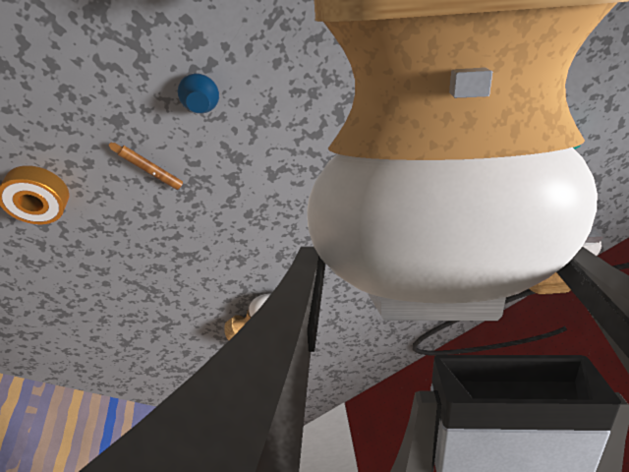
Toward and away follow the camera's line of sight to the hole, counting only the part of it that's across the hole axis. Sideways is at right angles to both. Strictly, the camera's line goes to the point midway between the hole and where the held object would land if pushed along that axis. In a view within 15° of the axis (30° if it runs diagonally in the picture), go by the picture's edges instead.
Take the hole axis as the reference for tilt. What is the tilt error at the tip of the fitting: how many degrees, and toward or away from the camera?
4° away from the camera
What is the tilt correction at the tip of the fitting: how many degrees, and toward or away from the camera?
4° toward the camera
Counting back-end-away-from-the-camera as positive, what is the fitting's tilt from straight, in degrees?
-4 degrees
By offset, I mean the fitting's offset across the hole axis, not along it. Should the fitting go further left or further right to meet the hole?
right
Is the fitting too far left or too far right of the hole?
left
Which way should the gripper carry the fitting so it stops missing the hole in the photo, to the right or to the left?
It should carry it to the right.
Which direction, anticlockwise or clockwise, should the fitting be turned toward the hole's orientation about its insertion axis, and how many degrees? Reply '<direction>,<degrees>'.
anticlockwise,2
